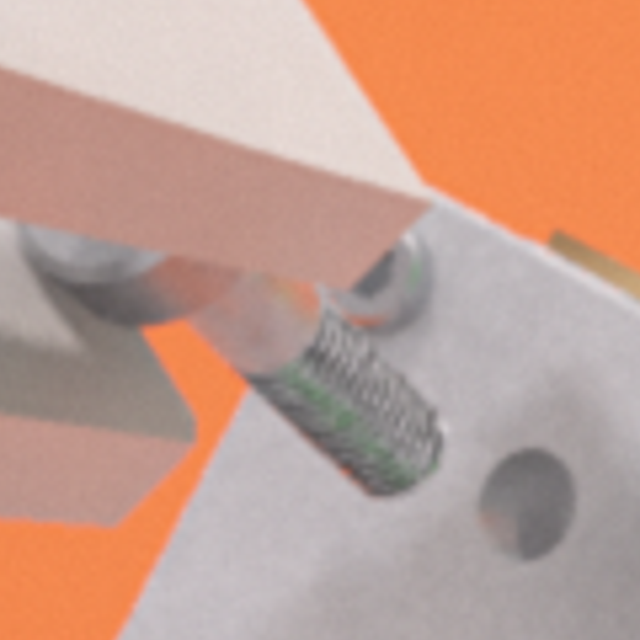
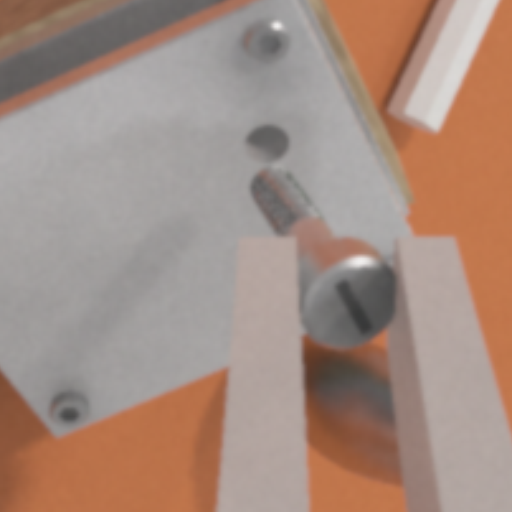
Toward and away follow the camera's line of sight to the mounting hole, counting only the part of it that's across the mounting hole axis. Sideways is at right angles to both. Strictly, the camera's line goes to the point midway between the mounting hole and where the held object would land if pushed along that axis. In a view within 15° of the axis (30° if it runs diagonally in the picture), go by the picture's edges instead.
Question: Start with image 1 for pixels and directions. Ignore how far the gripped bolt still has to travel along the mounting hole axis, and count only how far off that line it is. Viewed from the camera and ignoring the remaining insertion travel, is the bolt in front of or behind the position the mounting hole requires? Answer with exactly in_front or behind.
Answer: behind

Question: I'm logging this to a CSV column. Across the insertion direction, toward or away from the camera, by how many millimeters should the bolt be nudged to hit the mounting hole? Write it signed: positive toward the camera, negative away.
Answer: 1.2

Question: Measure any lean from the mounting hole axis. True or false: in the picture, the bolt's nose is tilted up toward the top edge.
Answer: False
